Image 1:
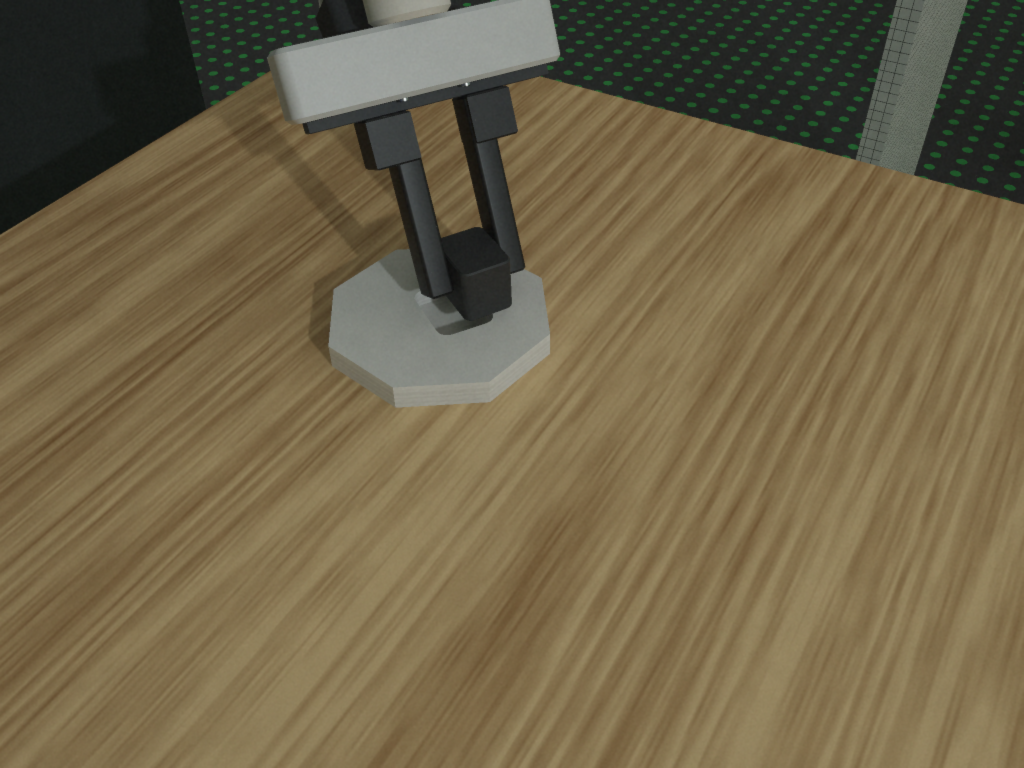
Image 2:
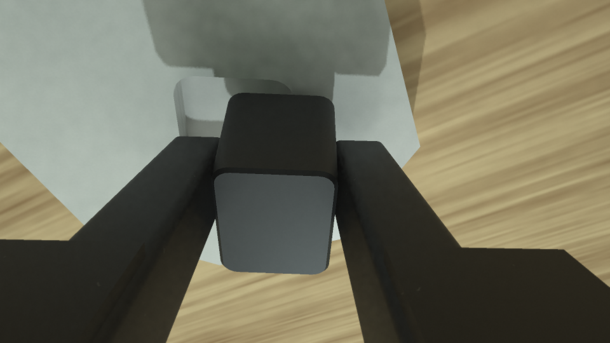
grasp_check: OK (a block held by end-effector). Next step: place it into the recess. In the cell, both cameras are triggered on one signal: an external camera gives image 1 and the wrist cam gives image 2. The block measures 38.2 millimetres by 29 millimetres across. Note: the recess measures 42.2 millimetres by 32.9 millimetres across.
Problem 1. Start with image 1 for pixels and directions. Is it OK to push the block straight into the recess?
Not yet. Shift the block 12.5 mm left and 4.8 mm closer to the camera. Then push it straight in.
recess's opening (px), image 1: (453, 306)
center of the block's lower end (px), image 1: (475, 296)
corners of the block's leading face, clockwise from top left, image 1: (439, 286), (483, 271), (512, 306), (467, 322)
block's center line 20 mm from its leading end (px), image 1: (473, 266)
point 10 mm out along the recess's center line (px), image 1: (452, 292)
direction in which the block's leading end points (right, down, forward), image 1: [0.04, 0.73, 0.69]
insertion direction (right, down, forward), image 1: [0.01, 0.72, 0.69]
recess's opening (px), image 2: (236, 139)
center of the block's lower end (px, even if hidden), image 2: (281, 147)
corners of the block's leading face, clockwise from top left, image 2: (230, 93), (332, 97), (323, 193), (237, 190)
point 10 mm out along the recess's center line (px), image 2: (232, 162)
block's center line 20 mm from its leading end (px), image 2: (277, 196)
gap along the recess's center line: 2.5 mm
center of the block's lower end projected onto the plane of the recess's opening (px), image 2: (281, 142)
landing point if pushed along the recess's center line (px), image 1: (475, 299)
